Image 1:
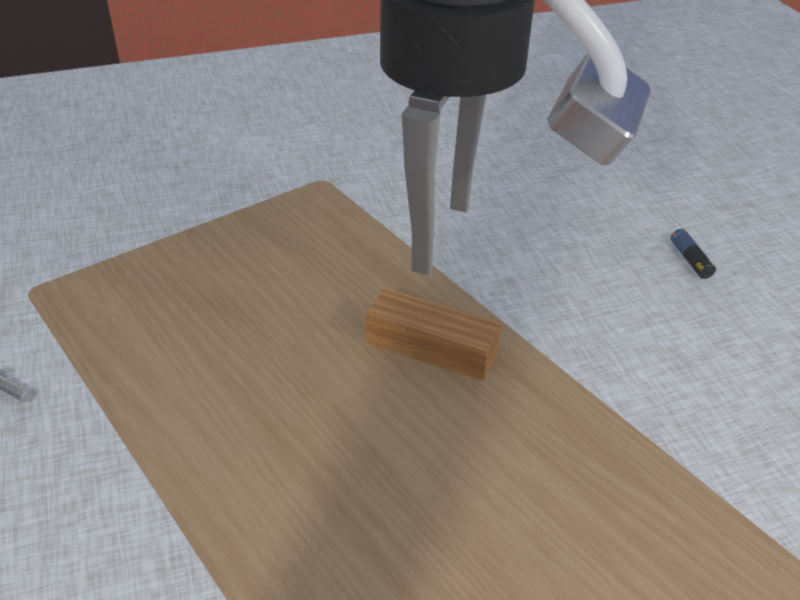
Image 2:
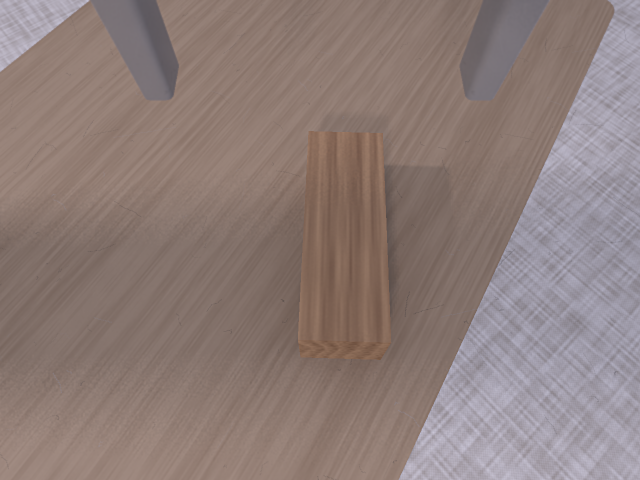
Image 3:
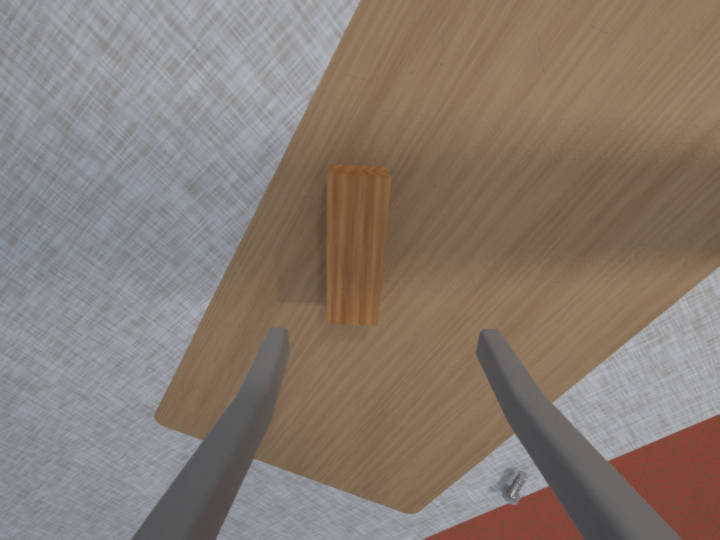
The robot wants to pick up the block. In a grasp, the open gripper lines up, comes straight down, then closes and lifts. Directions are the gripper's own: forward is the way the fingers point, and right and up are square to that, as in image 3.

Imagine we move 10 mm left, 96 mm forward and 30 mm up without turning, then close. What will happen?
It's held firmly, and lifts cleanly.

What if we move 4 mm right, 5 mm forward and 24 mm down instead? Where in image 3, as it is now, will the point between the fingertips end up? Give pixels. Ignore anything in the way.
(389, 383)

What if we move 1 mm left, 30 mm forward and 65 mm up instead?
(382, 126)

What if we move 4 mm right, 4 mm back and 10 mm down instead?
(395, 373)
